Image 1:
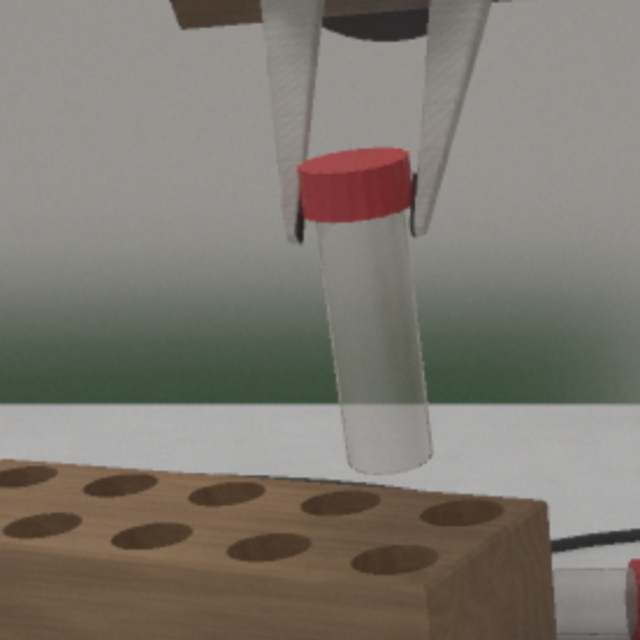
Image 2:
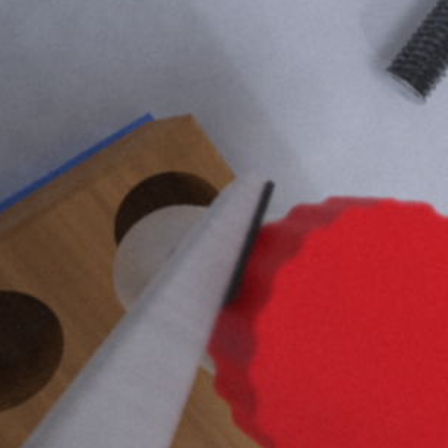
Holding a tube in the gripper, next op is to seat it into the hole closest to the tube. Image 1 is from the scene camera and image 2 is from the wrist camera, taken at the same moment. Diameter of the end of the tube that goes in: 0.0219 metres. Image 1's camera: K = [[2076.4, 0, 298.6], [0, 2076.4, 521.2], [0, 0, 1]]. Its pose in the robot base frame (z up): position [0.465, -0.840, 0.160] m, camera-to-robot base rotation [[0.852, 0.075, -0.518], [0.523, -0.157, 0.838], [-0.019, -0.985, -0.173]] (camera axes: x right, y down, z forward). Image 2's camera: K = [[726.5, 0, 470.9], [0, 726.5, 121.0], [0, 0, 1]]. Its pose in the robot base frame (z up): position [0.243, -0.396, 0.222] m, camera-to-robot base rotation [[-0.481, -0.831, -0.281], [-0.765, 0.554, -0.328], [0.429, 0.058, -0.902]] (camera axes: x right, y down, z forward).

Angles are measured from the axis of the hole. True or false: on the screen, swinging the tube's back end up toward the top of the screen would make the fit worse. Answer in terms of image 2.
True

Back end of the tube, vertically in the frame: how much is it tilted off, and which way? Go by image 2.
2°, up

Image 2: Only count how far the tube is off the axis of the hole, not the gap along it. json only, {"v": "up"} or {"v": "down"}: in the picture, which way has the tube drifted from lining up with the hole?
{"v": "down"}

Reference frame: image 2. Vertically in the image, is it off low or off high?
Low

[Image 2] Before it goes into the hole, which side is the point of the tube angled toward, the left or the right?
It's angled toward the left.

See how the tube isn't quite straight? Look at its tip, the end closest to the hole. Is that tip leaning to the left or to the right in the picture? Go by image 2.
Left

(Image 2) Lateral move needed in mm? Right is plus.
3.8 mm
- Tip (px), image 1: (390, 461)
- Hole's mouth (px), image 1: (394, 559)
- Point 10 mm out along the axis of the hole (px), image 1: (391, 522)
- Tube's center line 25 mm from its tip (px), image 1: (379, 367)
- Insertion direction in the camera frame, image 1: [0.10, 0.95, 0.31]
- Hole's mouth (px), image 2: (173, 225)
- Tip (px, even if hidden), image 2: (178, 266)
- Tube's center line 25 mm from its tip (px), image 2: (221, 281)
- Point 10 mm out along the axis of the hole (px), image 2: (183, 229)
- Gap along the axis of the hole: 24.3 mm
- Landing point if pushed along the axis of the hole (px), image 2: (153, 250)
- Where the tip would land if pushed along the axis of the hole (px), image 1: (399, 551)

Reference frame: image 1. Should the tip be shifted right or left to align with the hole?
Left
